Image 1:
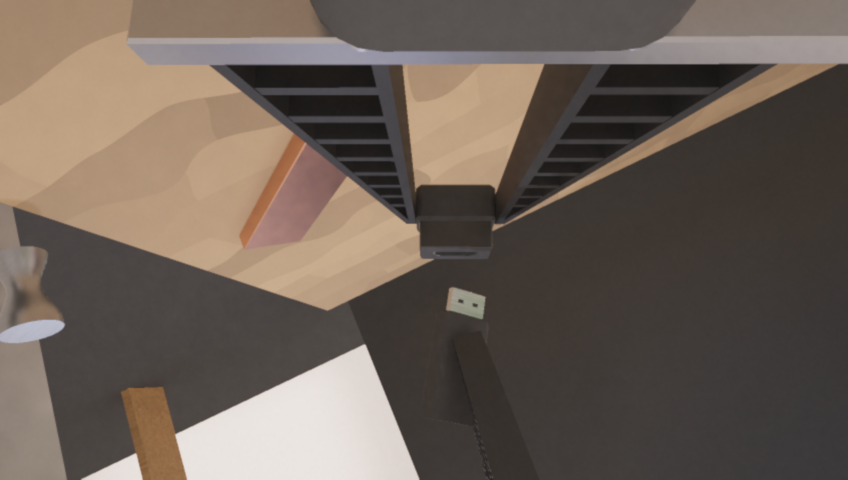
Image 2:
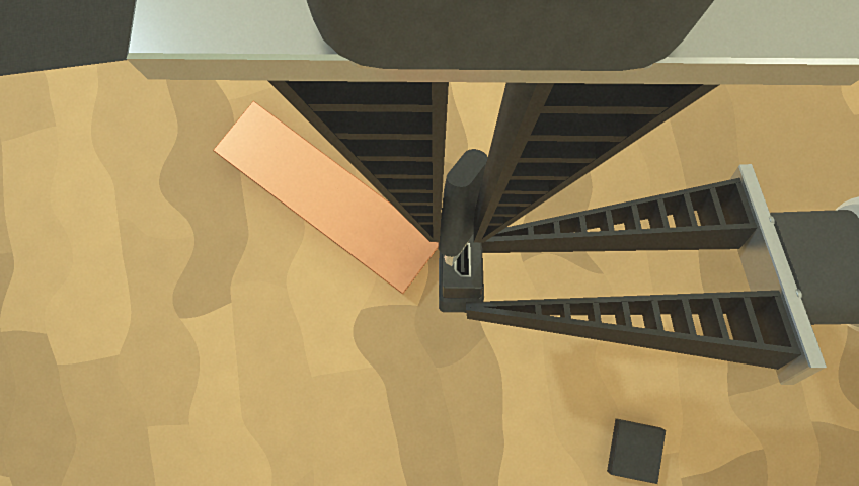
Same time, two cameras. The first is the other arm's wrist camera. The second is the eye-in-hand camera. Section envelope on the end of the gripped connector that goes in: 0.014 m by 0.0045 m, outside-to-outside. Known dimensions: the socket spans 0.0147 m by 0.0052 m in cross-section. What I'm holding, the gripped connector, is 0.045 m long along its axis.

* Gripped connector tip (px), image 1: (466, 292)
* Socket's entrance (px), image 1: (455, 253)
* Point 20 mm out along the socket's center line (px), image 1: (455, 307)
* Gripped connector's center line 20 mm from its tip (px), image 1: (458, 347)
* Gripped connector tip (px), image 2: (455, 252)
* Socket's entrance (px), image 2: (462, 259)
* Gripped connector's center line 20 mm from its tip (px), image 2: (460, 218)
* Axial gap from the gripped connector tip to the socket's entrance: 13.8 mm
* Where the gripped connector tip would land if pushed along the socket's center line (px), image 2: (453, 268)
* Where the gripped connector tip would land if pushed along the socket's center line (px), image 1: (465, 256)
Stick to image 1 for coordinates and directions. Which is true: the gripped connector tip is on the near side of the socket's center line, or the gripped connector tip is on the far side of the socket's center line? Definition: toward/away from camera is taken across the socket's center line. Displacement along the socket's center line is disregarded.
Far side
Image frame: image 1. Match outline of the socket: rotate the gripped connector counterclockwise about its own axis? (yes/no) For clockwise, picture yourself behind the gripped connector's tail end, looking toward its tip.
Yes
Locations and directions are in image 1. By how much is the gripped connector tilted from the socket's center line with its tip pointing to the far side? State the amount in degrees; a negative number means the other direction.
4
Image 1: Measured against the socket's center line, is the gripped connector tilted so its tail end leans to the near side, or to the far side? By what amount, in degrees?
4° to the near side
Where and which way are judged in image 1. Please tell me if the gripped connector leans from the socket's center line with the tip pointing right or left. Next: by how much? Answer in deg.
9° right
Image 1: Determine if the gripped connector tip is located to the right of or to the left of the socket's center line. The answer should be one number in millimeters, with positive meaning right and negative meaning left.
3.9
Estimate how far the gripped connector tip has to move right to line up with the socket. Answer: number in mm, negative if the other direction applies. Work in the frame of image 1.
-3.9
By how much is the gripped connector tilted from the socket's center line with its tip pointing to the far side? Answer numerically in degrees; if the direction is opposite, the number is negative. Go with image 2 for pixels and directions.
-9
